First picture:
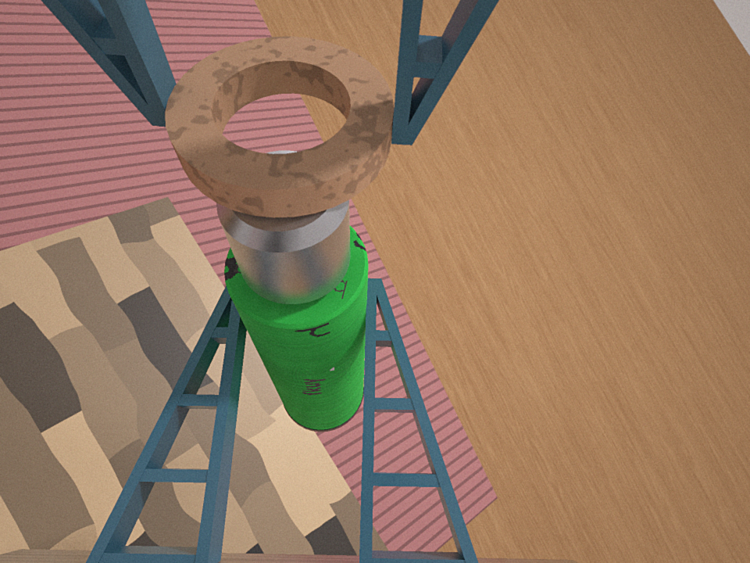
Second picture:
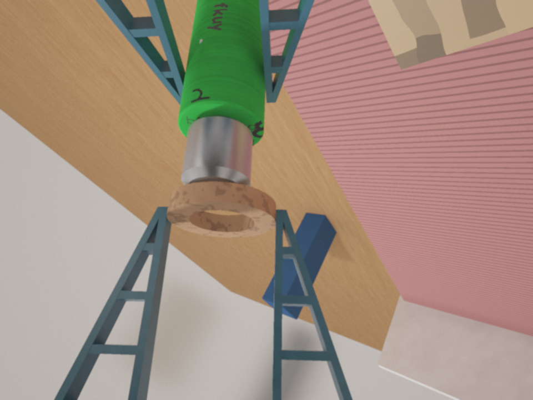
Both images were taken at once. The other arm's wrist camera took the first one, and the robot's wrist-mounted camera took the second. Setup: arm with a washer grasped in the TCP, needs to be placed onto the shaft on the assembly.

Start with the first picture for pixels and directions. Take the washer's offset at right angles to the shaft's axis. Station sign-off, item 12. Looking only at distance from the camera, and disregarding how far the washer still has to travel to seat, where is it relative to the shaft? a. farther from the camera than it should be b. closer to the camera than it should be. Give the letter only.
a
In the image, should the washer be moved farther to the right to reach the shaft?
No
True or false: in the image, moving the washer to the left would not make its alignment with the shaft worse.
True
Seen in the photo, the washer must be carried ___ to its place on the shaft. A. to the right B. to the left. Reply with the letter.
B
